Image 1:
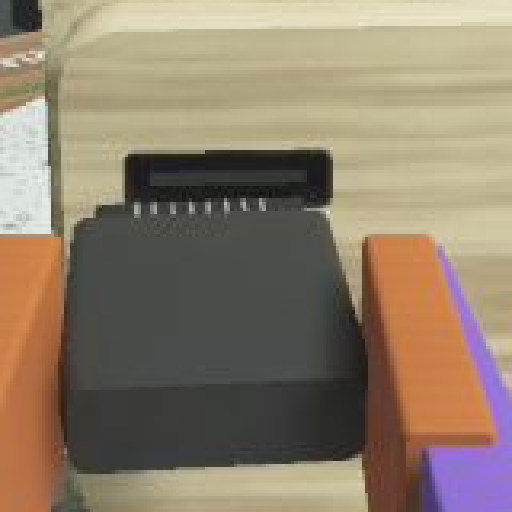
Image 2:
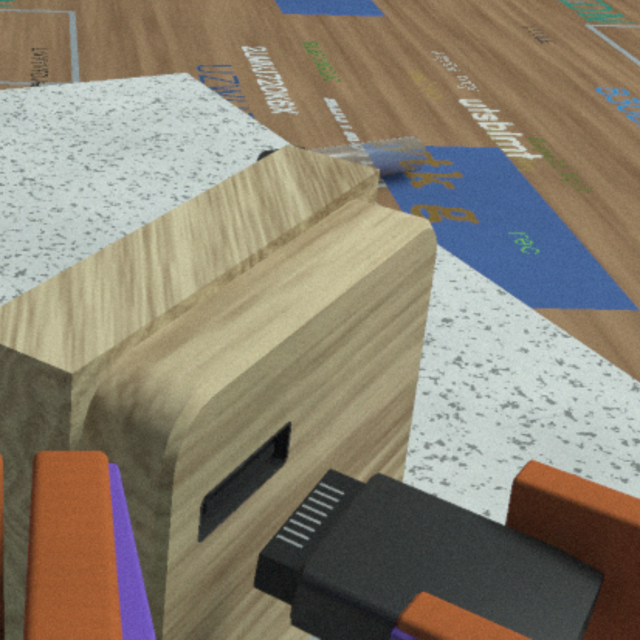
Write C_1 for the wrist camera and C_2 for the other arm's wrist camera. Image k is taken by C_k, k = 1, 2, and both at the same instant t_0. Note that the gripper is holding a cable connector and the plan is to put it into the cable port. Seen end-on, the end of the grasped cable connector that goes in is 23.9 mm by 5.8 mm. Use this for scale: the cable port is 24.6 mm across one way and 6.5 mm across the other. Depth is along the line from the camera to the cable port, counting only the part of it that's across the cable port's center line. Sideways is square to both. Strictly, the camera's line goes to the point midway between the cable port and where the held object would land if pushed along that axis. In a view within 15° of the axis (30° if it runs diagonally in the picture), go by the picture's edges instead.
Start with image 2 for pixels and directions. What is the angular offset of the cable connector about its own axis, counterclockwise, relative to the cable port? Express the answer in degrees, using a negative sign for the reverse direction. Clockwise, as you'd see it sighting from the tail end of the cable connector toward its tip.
-1

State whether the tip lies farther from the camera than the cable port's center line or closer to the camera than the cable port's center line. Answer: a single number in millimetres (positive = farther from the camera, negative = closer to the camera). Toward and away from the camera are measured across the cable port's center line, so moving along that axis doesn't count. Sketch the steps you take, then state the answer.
Image 2: tip at [292, 524], cable port at [246, 479]
Image 1: tip at [199, 222], cable port at [227, 180]
Let g be the gap along the axis, d the offset away from image 2's camera, and s the offset downward in image 2
s ≈ 3.2 mm
In image 2 it looks 8.0 mm out along the axis: 0.93 g + 0.37 d = 8.0
In image 1 it looks -3.3 mm across the axis (right is positive): 0.81 d - 0.59 s = -3.3
Solving: g = 9.3 mm, d = -1.7 mm
Final answer: -1.7

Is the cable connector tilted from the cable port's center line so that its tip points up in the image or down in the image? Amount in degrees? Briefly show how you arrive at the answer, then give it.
Tip at [292, 524]
30 mm back along its center line: [510, 623]
If it were straight, that would be at [507, 619]
The difference has a component of 2.9 px down in the image
At about 8.12 px/mm, that's 2.9 / 8.12 = 0.4 mm
Its tail end leans asin(0.4 / 30) = 1° that way, so its tip points up in the image
Final answer: 1° up

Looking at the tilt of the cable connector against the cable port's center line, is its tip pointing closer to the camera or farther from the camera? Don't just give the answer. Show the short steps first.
Tip at [292, 524]
30 mm back along its center line: [510, 623]
If it were straight, that would be at [507, 619]
The difference has a component of 4.5 px farther from the camera
At about 1.57 px/mm, that's 4.5 / 1.57 = 2.9 mm
Its tail end leans asin(2.9 / 30) = 6° that way, so its tip points closer to the camera
Final answer: Closer

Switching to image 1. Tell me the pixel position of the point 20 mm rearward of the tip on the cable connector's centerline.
[207, 315]

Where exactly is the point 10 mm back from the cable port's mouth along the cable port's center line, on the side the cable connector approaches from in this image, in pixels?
[227, 212]

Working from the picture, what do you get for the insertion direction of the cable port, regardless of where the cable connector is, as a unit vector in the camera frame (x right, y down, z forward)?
[-0.02, -0.22, 0.98]

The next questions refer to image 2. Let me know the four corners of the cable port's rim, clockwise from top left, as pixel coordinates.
[202, 500], [289, 423], [285, 460], [199, 540]

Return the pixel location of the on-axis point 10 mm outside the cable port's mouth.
[310, 506]

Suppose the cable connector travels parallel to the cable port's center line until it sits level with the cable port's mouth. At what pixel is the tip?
[234, 498]

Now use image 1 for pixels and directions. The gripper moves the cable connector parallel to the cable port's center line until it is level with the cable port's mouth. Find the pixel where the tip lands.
[201, 191]
